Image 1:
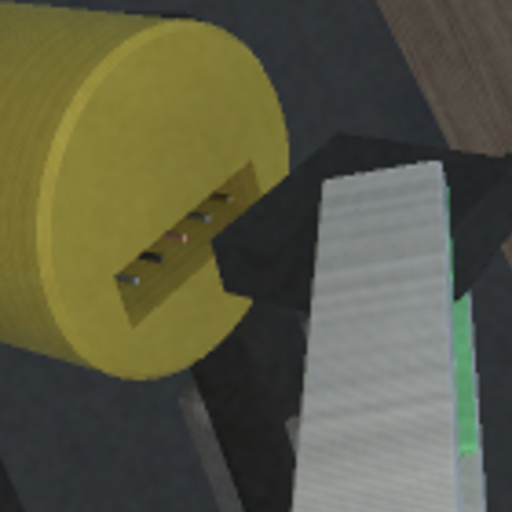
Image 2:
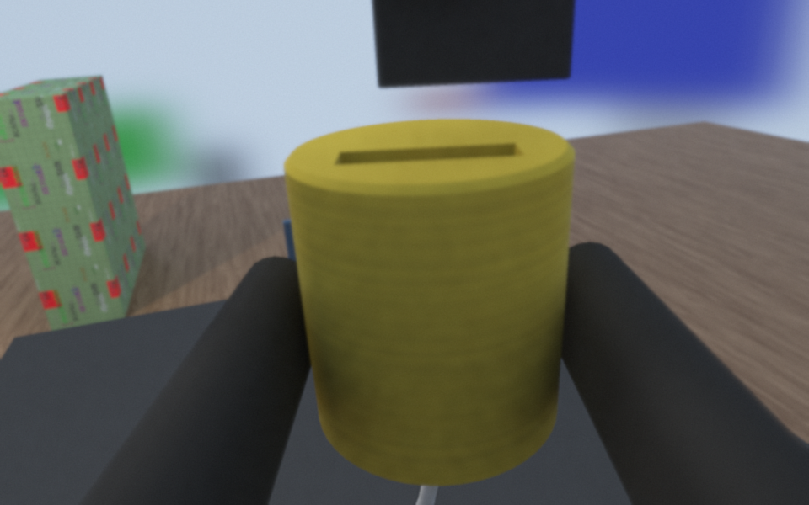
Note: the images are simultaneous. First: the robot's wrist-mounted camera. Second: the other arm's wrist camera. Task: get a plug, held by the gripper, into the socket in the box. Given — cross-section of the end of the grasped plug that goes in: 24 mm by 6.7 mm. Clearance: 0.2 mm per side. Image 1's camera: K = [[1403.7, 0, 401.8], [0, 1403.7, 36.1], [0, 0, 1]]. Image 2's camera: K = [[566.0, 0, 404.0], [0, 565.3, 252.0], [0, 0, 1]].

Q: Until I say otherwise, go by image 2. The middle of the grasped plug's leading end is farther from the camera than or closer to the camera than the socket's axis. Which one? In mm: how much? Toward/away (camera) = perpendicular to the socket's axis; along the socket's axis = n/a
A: Farther, 2.5 mm
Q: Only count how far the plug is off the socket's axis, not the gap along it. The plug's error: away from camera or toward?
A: Away from the camera.
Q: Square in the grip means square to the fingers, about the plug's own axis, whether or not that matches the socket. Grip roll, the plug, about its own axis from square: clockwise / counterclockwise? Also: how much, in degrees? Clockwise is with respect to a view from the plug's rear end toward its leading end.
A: Clockwise, 3°
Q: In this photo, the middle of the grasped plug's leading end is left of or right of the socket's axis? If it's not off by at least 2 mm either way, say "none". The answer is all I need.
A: Right
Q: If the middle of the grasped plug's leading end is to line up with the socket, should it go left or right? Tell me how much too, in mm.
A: Left, 5.9 mm
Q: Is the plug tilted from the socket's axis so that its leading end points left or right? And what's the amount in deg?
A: 0°
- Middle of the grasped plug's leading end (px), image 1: (281, 208)
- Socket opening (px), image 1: (194, 240)
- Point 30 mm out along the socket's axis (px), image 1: (412, 288)
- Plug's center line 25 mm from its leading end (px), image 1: (470, 244)
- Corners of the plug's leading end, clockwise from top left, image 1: (207, 239), (336, 132), (346, 180), (222, 292)
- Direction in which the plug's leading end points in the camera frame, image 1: [-0.83, -0.08, 0.56]
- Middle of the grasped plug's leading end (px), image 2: (471, 80)
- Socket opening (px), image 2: (427, 153)
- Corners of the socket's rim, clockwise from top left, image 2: (340, 152), (515, 143), (524, 155), (333, 165)
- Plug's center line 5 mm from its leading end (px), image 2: (471, 40)
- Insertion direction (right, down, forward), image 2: [0.05, 0.91, 0.40]
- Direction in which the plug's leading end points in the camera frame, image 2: [0.05, 0.91, 0.40]
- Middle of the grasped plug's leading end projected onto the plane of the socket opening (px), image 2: (471, 147)
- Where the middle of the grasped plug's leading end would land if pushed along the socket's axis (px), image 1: (222, 197)
